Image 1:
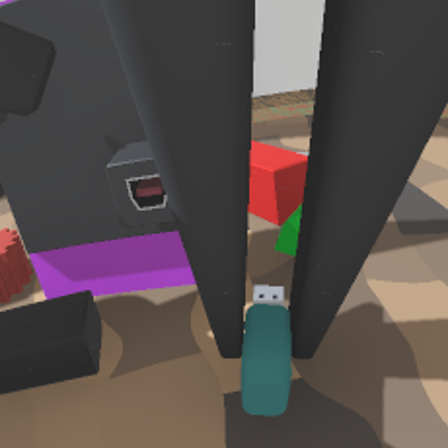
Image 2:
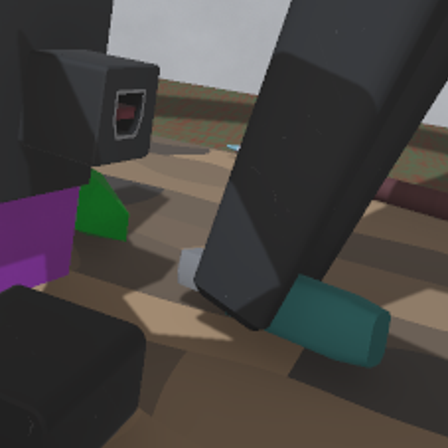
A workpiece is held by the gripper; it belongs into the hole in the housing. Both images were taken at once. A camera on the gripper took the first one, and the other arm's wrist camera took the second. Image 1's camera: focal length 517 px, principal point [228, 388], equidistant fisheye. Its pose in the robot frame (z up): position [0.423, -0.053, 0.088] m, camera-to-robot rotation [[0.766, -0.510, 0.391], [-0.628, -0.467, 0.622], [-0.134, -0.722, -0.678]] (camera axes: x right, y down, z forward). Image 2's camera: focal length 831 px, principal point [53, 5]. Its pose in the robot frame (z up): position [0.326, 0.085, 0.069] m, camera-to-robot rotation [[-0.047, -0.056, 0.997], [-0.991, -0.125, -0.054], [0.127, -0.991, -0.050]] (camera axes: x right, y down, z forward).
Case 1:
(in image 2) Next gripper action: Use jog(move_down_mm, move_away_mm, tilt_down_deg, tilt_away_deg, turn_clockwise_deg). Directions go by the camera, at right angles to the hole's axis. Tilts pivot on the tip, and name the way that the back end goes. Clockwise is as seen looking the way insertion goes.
jog(-24.9, -35.9, -1, 2, -8)
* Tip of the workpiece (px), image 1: [268, 296]
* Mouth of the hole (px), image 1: [148, 192]
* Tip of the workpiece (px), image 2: [187, 265]
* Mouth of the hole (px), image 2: [128, 114]
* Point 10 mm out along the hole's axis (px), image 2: [174, 125]
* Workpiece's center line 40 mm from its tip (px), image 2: [373, 337]
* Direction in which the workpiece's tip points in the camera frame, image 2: [-0.75, -0.13, 0.65]
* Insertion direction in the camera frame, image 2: [-0.77, -0.13, 0.62]
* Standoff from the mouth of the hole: 2.4 mm
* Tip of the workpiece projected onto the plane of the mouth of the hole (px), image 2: [177, 261]
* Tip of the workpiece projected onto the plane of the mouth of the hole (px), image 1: [267, 291]
